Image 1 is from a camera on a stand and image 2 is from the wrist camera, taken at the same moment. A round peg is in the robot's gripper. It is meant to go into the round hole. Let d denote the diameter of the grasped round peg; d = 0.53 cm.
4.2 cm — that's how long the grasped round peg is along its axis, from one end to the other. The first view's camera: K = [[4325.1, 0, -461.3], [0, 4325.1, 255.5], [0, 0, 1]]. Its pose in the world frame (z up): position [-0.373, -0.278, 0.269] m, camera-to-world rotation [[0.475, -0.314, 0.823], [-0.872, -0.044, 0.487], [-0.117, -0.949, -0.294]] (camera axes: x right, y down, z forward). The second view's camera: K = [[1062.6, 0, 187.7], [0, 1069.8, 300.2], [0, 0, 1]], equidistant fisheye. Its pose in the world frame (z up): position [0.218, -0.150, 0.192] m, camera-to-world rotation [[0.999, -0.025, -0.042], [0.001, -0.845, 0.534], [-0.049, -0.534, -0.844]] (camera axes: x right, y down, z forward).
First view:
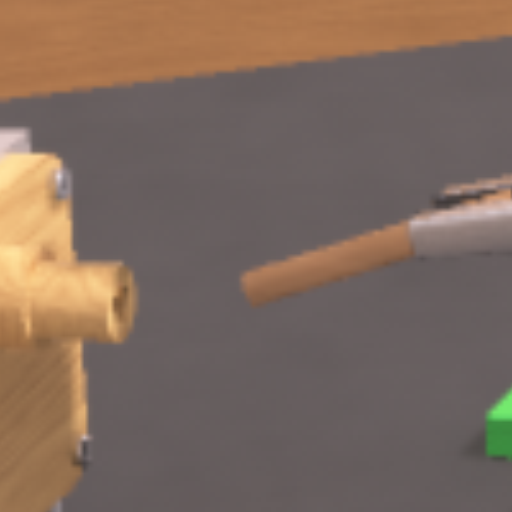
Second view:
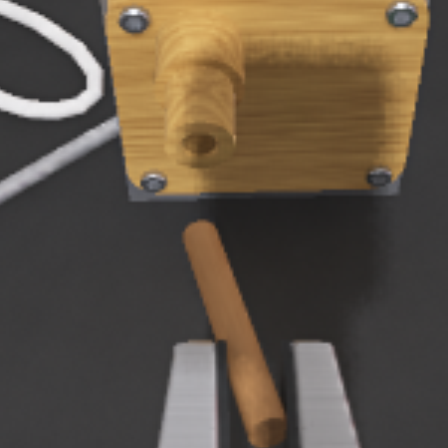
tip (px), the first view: (248,290)
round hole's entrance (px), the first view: (120,303)
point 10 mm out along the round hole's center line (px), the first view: (182,307)
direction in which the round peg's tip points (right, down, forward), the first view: [-0.88, 0.30, 0.36]
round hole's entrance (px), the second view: (199,145)
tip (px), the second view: (199,235)
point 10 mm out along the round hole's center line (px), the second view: (200,192)
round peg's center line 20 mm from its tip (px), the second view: (229,319)
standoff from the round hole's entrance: 0.0208 m
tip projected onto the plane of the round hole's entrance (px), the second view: (199,133)
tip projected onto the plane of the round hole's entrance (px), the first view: (119,283)
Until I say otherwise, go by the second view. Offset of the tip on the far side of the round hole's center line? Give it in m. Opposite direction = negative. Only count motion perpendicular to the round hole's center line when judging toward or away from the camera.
-0.0032
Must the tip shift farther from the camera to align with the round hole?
yes
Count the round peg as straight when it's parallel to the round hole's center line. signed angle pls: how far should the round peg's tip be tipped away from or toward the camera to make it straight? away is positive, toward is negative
-17.6°
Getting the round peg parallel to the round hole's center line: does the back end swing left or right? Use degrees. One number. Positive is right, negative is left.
-11.7
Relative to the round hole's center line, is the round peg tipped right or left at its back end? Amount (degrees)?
11.7° right
